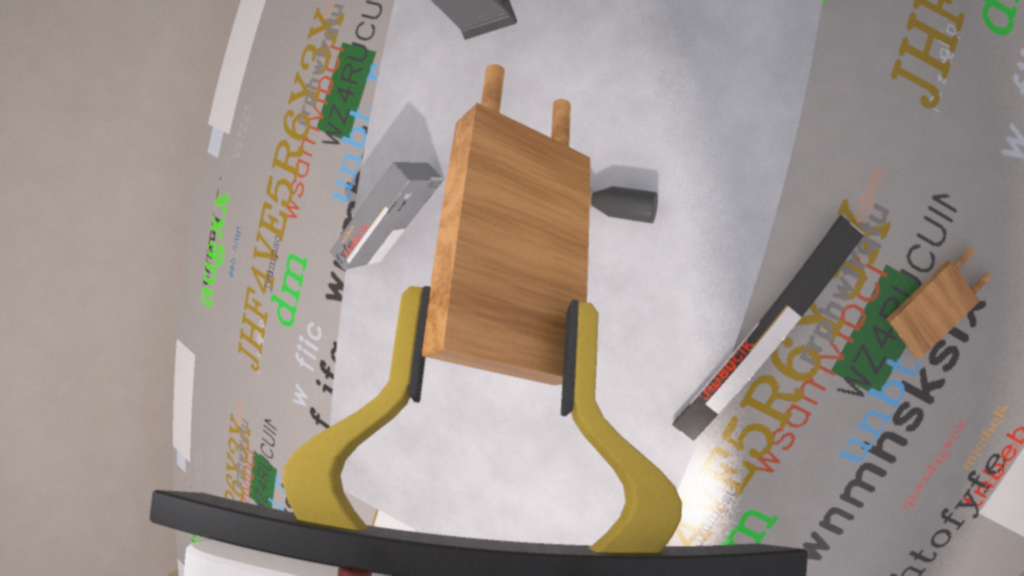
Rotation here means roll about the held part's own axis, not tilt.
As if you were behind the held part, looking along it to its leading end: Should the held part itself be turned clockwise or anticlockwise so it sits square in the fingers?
Anticlockwise
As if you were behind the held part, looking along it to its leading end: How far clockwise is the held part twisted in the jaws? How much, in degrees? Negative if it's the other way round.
31
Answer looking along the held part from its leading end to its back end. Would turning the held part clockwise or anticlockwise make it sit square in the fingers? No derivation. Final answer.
Clockwise
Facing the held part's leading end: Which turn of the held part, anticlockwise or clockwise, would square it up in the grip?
Clockwise
